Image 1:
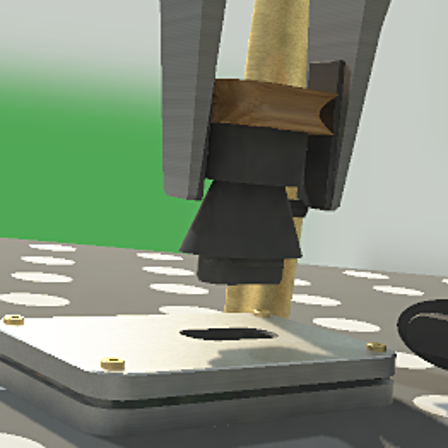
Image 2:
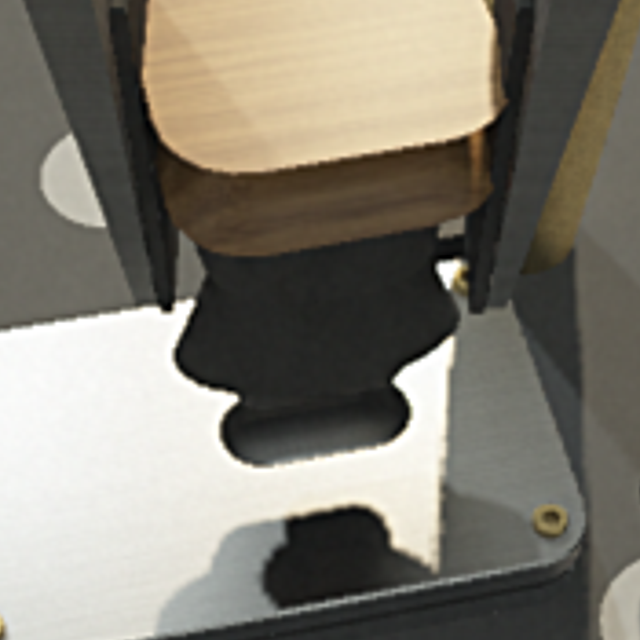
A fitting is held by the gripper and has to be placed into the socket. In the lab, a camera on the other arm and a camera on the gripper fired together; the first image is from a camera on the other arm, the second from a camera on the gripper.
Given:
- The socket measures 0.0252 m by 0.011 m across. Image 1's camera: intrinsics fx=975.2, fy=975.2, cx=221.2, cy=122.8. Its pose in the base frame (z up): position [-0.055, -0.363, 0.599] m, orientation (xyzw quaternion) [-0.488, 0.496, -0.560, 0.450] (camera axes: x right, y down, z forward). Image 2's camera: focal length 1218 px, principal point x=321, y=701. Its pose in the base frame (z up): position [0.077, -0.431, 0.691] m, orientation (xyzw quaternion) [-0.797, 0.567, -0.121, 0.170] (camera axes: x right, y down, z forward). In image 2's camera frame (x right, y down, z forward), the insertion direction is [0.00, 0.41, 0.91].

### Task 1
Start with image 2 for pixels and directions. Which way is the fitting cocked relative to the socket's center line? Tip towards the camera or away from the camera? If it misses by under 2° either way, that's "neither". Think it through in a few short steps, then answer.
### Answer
Tip at x=317, y=370
30 mm back along its center line: x=316, y=177
If it were straight, that would be at x=316, y=177
The difference has a component of 0.2 px towards the camera
At about 7.25 px/mm, that's 0.2 / 7.25 = 0.0 mm
Its back end leans asin(0.0 / 30) = 0° that way
Answer: neither

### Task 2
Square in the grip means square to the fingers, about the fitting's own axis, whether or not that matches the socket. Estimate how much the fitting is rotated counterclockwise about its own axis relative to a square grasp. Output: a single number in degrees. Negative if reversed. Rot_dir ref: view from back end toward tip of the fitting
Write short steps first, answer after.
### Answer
Across its tip, its midline runs from x=230, y=386 to x=402, y=354
Square in the fingers, that would run from x=229, y=370 to x=405, y=370
So it's rolled about 13° counterclockwise
Answer: 13

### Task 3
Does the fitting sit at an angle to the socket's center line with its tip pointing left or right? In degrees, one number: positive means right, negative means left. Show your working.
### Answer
Tip at x=317, y=370
30 mm back along its center line: x=316, y=177
If it were straight, that would be at x=316, y=177
The difference has a component of 0.0 px right
At about 9.83 px/mm, that's 0.0 / 9.83 = 0.0 mm
Its back end leans asin(0.0 / 30) = 0° that way
Answer: 0

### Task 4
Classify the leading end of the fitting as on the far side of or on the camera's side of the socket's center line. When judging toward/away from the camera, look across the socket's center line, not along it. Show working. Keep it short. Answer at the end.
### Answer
Image 2: tip at x=317, y=370, socket at x=315, y=420
Image 1: tip at x=239, y=281, socket at x=229, y=333
Let g be the gap along the axis, d the offset away from image 2's camera, and s the offset to the right in image 2
s ≈ 0.2 mm
In image 2 it looks 6.0 mm out along the axis: 0.6 g + 0.8 d = 6.0
In image 1 it looks 12.0 mm out along the axis: 0.98 g + 0.16 d + 0.08 s = 12.0
Solving: g = 12.5 mm, d = -1.9 mm
Answer: Camera's side

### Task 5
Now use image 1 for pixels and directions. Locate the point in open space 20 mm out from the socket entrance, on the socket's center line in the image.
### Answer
x=238, y=248

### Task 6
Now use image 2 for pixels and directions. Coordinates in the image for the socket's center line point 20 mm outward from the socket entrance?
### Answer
x=315, y=316

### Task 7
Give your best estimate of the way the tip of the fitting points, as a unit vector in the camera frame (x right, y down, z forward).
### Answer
[0.00, 0.41, 0.91]

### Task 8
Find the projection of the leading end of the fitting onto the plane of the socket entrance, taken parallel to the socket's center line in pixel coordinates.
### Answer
x=317, y=432

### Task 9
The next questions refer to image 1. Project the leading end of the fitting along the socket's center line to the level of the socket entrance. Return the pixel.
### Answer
x=234, y=335

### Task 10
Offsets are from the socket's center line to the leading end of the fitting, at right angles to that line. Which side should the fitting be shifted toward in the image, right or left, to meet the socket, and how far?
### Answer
Left, 1.1 mm
